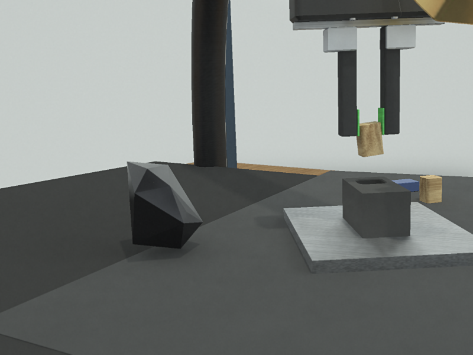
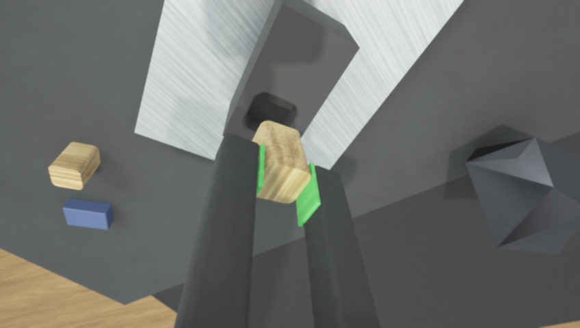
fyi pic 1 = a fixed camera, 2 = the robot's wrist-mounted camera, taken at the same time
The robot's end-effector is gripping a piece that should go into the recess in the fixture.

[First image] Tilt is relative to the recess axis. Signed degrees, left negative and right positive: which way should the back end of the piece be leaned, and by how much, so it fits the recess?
+6.0°

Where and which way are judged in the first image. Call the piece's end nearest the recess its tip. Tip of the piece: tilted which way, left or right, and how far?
6.0° to the right

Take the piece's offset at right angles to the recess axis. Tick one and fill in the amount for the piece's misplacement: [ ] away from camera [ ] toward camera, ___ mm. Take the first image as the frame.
Toward camera, 3 mm
